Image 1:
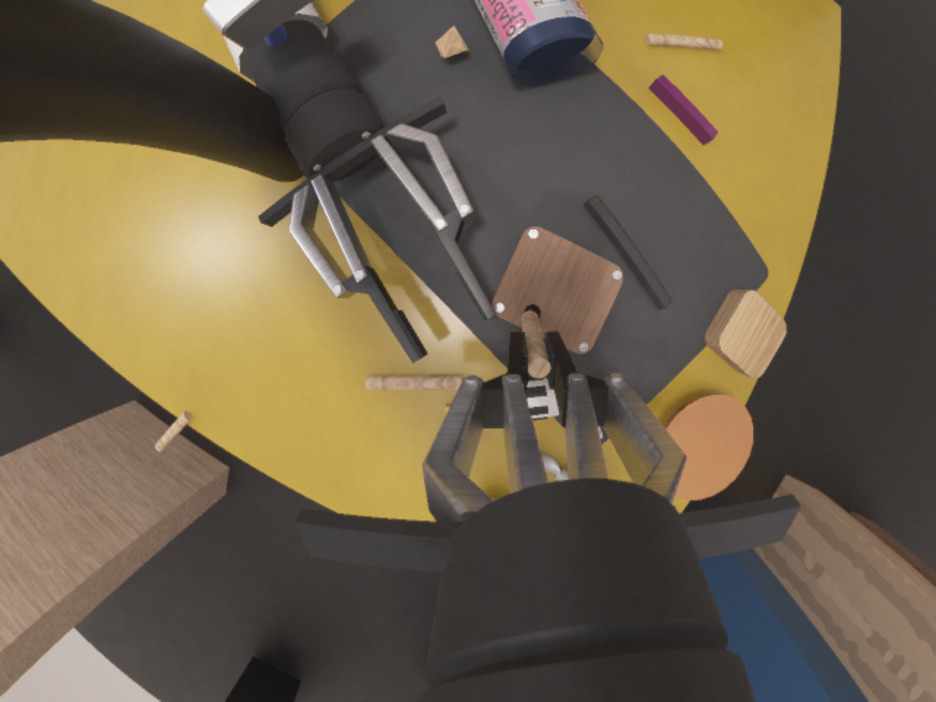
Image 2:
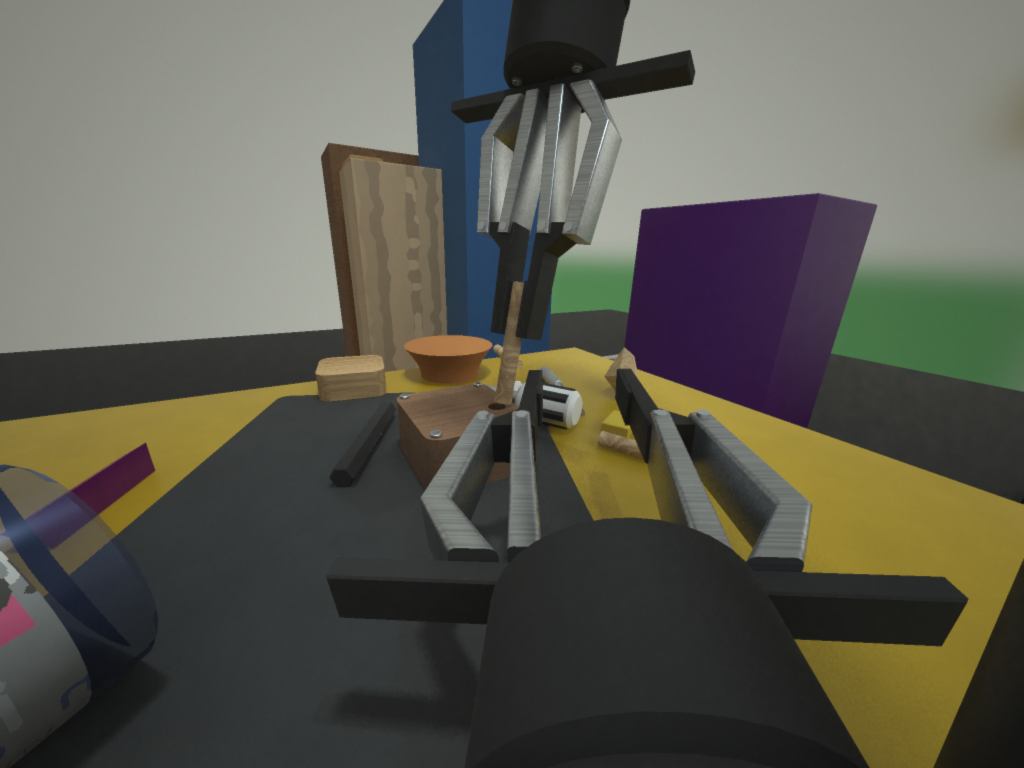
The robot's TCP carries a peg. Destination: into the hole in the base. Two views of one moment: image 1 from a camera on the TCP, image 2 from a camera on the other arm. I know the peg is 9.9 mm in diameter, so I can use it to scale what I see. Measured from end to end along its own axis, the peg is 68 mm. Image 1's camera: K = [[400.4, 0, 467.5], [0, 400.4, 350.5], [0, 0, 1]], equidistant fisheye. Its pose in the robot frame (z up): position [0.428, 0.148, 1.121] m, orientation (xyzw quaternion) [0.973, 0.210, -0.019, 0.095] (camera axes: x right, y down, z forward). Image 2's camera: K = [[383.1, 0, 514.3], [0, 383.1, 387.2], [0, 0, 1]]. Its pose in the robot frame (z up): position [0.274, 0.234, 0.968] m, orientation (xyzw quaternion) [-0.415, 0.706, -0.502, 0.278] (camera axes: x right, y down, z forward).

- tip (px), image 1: (529,318)
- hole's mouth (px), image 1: (532,312)
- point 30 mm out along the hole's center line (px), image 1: (537,317)
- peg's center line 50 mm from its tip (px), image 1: (536,352)
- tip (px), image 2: (502,402)
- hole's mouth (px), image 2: (496,406)
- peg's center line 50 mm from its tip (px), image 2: (516,315)
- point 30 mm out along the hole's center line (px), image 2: (497,356)
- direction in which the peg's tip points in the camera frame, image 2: [-0.16, 0.97, 0.17]
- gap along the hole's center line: 2 mm
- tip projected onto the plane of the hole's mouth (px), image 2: (502,405)
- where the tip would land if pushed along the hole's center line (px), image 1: (529,318)
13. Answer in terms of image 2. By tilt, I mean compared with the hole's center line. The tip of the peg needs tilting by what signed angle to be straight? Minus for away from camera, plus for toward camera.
-10°
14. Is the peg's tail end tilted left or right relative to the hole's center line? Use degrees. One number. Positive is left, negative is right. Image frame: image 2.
-8
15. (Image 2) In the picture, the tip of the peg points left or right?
left
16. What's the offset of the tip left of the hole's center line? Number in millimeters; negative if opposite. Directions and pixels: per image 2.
-3
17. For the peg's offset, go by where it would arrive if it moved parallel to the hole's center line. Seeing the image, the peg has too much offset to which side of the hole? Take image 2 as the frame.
The right
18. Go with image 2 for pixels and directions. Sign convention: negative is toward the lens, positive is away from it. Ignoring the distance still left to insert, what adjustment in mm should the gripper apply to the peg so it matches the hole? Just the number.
-2
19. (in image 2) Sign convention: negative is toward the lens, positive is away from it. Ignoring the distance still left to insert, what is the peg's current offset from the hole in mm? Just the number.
2
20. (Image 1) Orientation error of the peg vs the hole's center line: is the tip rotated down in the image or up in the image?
up
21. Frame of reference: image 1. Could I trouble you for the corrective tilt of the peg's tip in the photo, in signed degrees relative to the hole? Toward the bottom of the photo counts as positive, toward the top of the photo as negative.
+13°
